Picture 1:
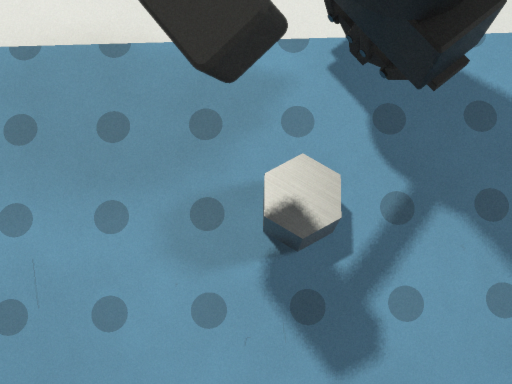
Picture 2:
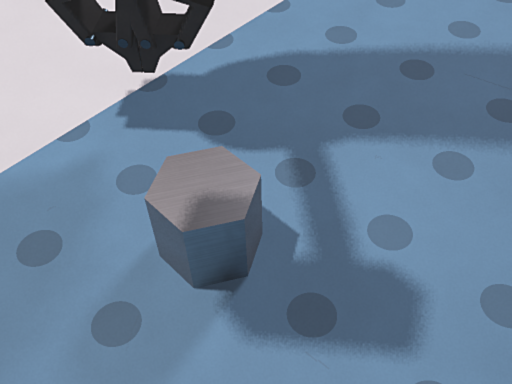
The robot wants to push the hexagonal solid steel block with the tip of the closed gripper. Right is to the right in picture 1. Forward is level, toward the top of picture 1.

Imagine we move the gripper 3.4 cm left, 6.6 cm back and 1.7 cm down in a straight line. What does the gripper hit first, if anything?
The hexagonal solid steel block
